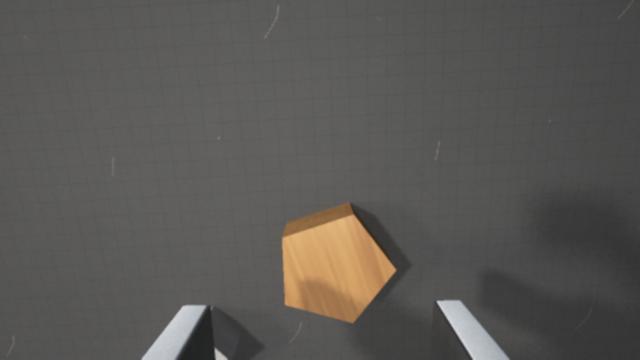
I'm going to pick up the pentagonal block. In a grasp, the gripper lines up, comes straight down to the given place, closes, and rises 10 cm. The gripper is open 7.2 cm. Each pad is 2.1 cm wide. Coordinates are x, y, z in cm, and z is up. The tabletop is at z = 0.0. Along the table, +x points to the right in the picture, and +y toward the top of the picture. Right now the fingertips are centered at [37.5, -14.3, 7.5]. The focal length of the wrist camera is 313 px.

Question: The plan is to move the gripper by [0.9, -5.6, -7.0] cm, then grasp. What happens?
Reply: The fingers miss it, and close on air.
